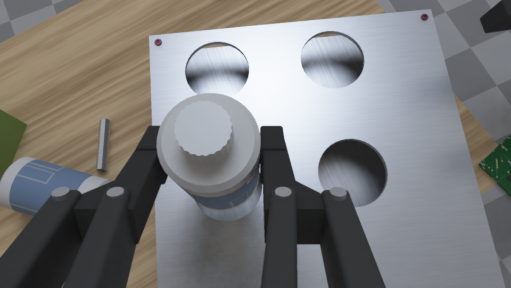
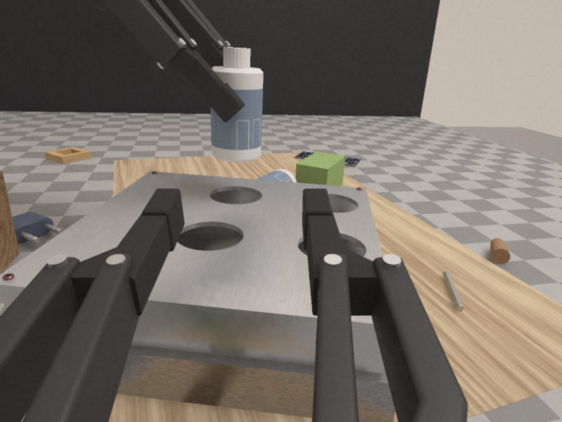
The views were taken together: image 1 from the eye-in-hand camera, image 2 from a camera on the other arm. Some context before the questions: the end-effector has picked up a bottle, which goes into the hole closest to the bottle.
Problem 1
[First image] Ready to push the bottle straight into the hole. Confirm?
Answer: Yes. It's lined up and straight, so push it straight in.
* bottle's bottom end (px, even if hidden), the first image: (222, 174)
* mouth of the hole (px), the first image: (227, 185)
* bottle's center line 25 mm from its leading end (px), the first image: (217, 162)
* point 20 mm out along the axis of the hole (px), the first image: (224, 178)
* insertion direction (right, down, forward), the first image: [0.00, 0.27, 0.96]
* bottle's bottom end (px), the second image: (236, 156)
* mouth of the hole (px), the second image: (235, 194)
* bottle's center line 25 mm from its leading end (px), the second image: (236, 120)
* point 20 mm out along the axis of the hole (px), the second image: (236, 168)
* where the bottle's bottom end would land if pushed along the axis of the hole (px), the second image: (236, 194)
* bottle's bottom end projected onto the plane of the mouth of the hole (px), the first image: (227, 185)
